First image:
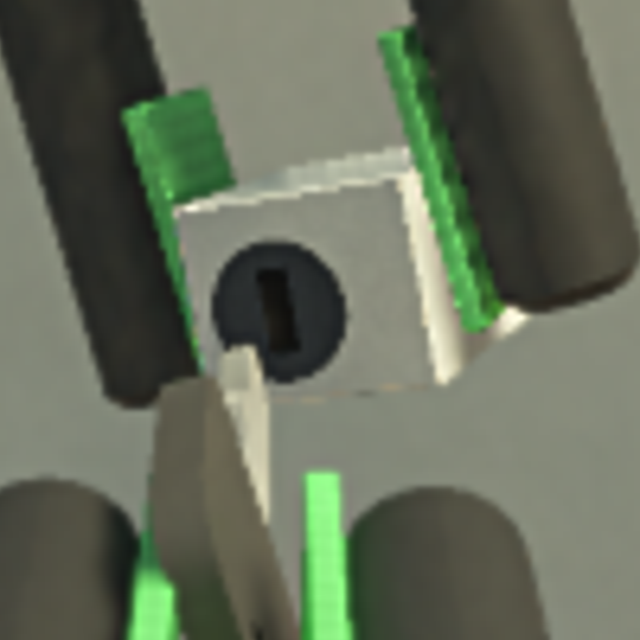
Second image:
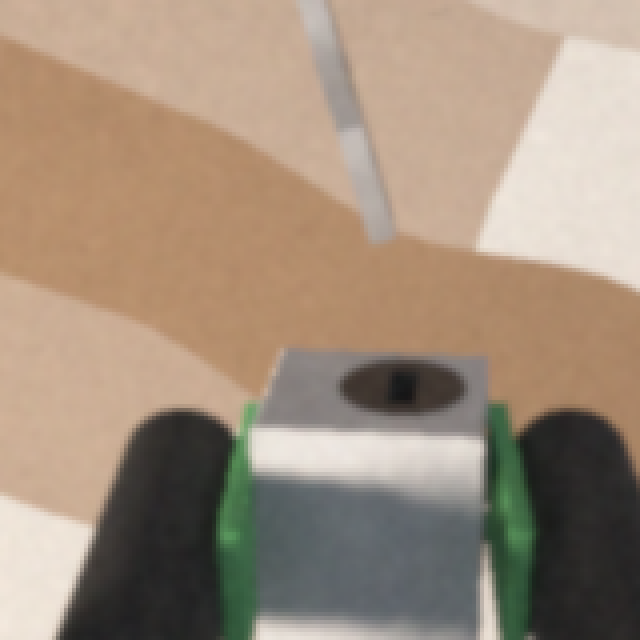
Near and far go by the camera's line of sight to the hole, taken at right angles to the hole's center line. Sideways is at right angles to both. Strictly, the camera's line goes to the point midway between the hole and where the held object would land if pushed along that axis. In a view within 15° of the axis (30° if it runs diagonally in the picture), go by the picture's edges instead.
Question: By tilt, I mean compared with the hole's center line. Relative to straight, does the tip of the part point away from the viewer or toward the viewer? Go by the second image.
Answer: toward
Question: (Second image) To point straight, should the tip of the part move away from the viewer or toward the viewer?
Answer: away
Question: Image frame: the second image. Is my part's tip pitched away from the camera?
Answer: No.
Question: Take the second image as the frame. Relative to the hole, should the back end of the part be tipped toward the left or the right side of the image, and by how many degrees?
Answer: Toward the right side, 16.6 degrees
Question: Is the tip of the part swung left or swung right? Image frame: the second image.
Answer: It's swung right.
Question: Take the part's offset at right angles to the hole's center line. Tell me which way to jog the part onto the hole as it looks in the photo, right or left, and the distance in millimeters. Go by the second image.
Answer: Right, 2.0 millimeters
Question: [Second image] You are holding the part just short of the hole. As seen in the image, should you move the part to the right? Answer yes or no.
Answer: Yes
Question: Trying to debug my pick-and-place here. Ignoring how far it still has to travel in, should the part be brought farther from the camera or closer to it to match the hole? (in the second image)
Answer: Closer
